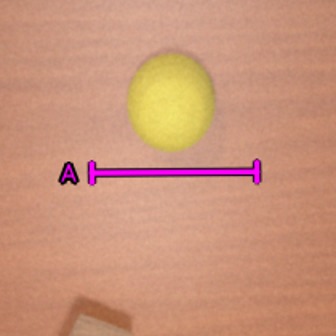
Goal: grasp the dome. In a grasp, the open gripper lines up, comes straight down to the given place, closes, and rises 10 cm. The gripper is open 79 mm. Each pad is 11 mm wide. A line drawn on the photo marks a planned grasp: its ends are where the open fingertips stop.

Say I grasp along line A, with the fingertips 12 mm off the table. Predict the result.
The fingers miss it, and close on air.
